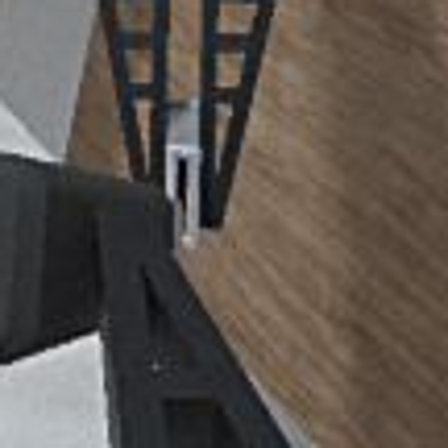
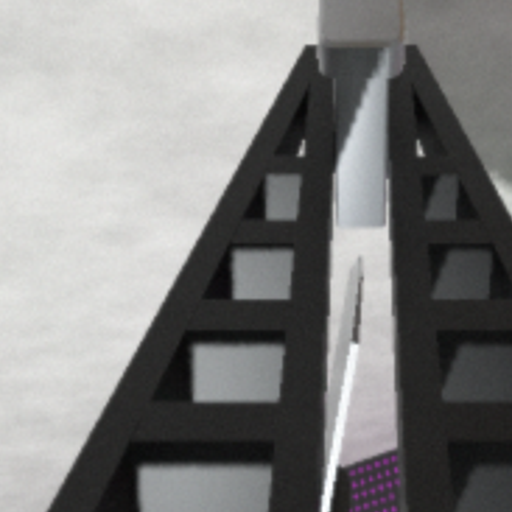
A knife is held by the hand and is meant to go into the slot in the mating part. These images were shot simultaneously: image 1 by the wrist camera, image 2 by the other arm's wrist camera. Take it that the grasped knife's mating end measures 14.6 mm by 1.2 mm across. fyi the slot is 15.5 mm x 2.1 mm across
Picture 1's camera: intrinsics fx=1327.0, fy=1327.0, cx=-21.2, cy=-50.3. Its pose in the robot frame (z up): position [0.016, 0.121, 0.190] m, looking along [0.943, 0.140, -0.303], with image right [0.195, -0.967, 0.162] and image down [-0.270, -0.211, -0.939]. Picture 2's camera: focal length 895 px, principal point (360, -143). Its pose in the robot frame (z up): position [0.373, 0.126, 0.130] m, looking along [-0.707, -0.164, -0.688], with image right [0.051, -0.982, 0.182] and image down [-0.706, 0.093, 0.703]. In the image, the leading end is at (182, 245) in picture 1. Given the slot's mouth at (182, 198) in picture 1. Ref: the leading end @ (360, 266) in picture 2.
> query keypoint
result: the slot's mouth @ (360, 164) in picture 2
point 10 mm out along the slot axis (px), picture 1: (182, 214)
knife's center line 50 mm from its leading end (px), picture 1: (134, 247)
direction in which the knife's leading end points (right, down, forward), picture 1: [0.28, 0.20, 0.94]
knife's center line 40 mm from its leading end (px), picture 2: (327, 453)
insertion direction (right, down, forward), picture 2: [0.00, -0.81, -0.59]
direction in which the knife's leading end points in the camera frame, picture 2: [0.14, -0.94, -0.30]
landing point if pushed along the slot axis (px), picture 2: (360, 164)
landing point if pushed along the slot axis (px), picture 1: (182, 198)
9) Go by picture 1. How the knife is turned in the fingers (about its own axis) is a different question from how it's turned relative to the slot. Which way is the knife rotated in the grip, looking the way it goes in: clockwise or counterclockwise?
clockwise
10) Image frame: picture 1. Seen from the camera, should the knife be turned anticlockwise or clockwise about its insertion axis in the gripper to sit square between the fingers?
Anticlockwise
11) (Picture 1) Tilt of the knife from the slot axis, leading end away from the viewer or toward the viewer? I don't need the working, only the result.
away
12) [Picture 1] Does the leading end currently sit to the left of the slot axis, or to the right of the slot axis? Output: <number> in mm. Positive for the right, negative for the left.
0.0
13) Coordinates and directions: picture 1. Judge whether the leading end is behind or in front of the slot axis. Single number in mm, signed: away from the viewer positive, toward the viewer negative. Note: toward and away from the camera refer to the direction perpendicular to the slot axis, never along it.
-0.1
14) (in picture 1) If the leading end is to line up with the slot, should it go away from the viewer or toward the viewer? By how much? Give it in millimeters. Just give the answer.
away, 0.1 mm
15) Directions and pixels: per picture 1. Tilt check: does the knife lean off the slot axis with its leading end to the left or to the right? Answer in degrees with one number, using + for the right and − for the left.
8
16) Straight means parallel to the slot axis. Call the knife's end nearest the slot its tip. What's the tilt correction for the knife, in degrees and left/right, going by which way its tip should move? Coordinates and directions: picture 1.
8° left
